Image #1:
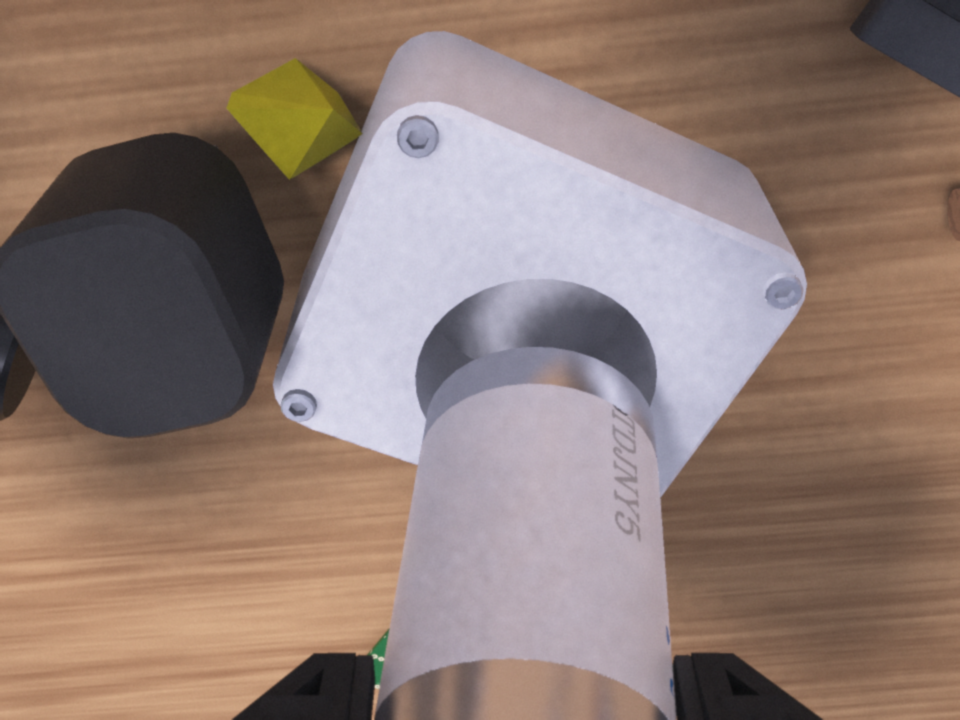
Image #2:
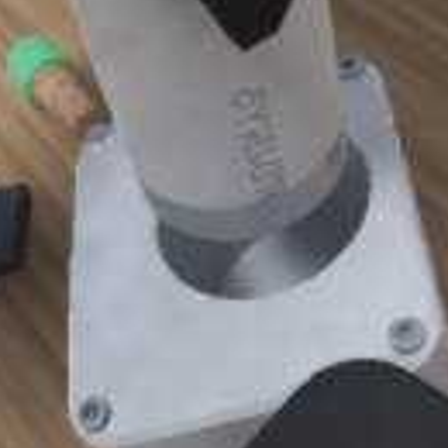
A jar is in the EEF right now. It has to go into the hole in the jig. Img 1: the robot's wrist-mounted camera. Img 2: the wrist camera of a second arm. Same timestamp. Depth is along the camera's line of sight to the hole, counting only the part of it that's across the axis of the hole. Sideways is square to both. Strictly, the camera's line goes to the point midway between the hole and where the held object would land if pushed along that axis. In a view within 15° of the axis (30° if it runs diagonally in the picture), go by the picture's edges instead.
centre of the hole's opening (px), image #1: [535, 383]
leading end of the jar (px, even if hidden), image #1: [539, 425]
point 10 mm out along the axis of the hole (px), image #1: [538, 420]
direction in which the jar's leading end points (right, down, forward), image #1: [0.08, -0.65, 0.76]
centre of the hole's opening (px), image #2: [260, 202]
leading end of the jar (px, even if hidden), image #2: [243, 160]
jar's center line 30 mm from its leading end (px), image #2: [207, 23]
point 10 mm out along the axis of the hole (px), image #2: [242, 164]
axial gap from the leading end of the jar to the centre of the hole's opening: 11 mm
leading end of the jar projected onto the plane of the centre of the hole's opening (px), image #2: [262, 200]
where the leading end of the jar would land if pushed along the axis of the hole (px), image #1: [536, 385]
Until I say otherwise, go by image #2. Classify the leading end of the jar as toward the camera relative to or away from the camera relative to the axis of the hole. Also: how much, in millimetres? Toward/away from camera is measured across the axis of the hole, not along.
0 mm
